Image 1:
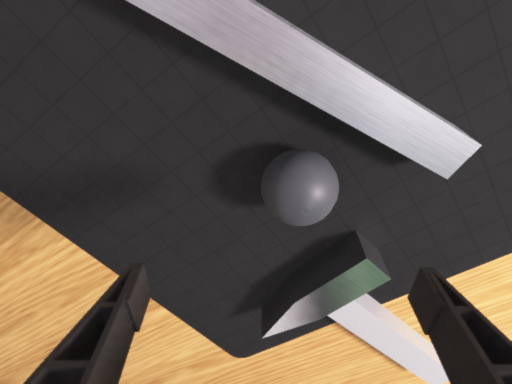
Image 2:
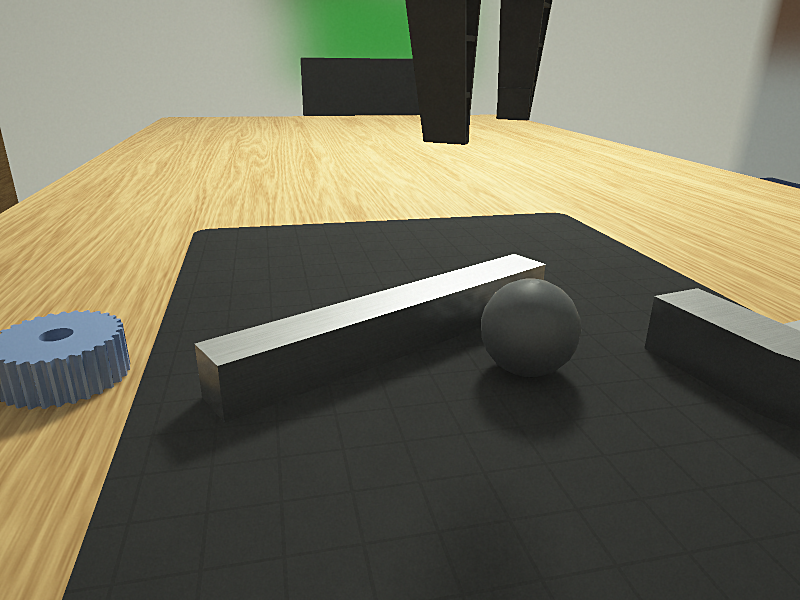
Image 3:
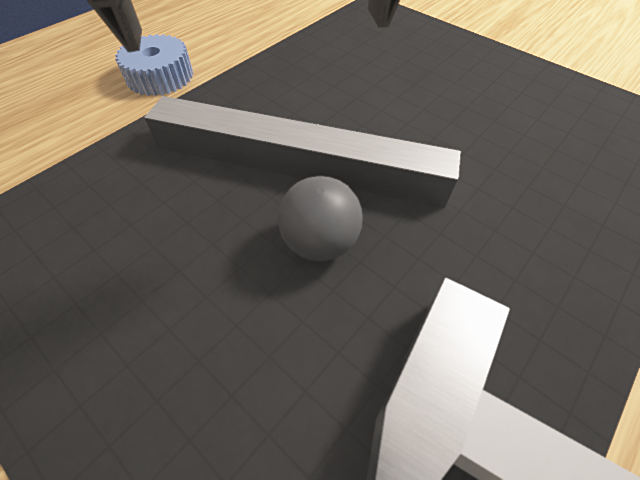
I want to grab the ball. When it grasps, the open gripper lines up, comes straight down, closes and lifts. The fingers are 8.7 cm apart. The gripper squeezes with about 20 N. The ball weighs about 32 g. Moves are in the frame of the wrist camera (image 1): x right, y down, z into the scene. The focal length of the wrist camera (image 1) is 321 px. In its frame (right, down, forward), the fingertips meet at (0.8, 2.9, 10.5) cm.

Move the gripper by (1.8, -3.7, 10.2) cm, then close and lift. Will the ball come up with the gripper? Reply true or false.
true
